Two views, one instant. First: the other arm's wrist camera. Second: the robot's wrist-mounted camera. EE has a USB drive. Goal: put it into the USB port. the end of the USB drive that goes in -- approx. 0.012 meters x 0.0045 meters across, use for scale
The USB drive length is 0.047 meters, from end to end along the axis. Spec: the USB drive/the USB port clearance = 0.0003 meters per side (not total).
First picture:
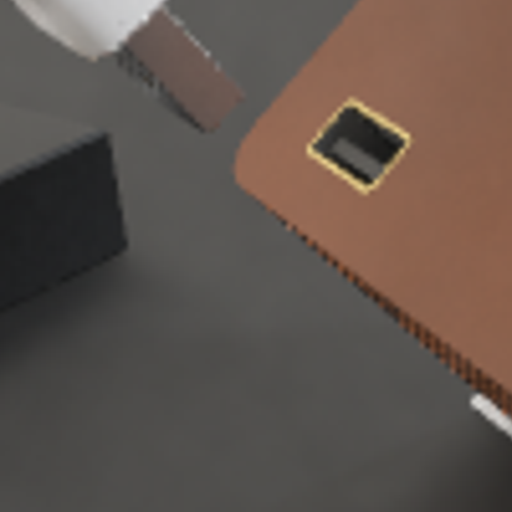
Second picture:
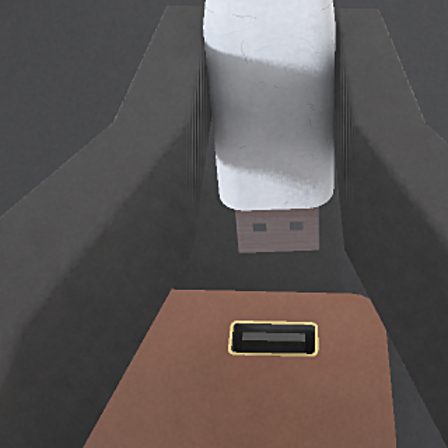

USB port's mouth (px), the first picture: (359, 145)
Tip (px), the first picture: (197, 96)
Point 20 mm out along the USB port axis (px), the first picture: (199, 1)
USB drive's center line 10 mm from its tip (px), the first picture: (123, 17)
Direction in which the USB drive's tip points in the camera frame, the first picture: [0.52, 0.72, 0.46]
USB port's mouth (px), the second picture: (273, 338)
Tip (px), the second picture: (279, 240)
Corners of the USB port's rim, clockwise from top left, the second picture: (233, 323), (315, 324), (315, 354), (230, 352)
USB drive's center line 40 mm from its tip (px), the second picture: (270, 26)
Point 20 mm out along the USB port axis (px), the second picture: (277, 243)
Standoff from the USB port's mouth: 14 mm
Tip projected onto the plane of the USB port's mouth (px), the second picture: (276, 306)
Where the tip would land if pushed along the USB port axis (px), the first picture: (312, 198)
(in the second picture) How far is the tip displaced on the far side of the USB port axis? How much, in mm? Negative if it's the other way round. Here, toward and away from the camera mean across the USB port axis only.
6
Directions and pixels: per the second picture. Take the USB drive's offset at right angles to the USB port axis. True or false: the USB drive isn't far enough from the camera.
False
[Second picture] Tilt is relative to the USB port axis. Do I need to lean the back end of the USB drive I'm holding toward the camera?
No.
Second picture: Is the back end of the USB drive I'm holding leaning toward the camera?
Yes.
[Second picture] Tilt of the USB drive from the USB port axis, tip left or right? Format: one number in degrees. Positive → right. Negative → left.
3.0
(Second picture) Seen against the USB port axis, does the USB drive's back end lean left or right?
Left
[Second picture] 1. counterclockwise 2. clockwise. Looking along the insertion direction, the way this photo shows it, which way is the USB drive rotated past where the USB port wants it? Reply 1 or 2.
1
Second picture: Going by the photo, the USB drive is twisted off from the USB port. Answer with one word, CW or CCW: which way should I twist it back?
CW
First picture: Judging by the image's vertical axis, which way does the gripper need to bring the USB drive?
Up
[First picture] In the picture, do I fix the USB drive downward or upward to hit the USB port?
Fix it upward in the picture.
